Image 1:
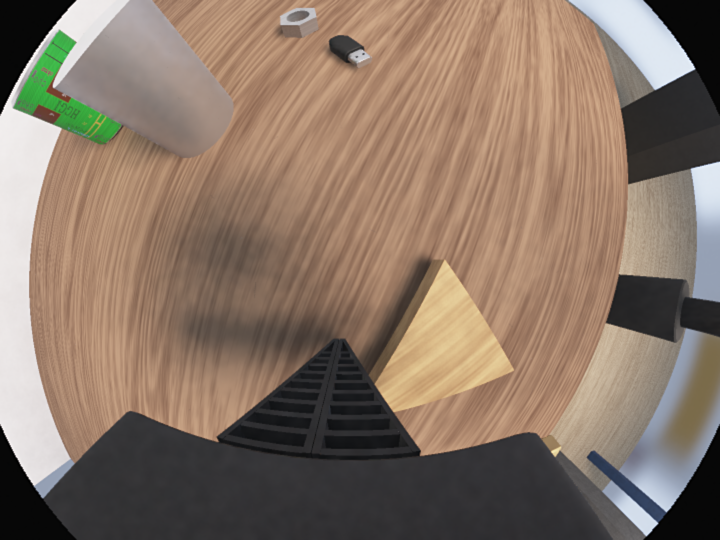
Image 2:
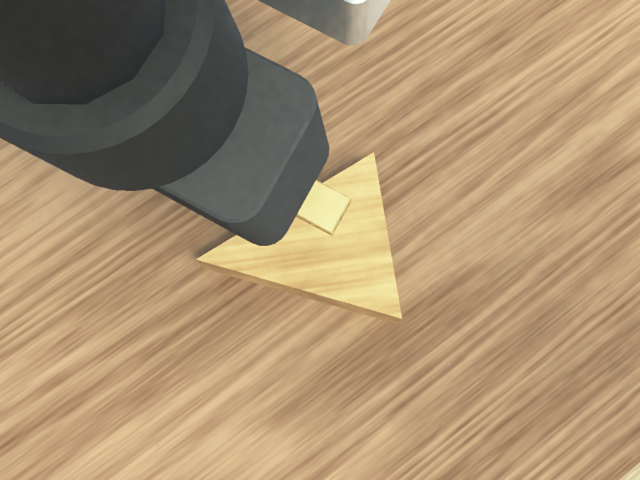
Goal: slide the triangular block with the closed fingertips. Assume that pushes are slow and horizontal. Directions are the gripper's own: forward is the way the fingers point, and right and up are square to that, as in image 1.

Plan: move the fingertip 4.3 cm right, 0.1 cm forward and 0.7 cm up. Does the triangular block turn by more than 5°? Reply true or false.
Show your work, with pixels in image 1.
The push goes from (339, 346) to (428, 329).
In image 1, it goes mostly right.
The center of mass is at (436, 352).
The push's line passes above the center of mass.
Pushing right, above the center of mass, turns it clockwise.
Answer: true

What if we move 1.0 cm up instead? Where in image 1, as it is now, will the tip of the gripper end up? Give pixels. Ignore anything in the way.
(338, 327)

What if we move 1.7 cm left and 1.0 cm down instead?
(306, 362)
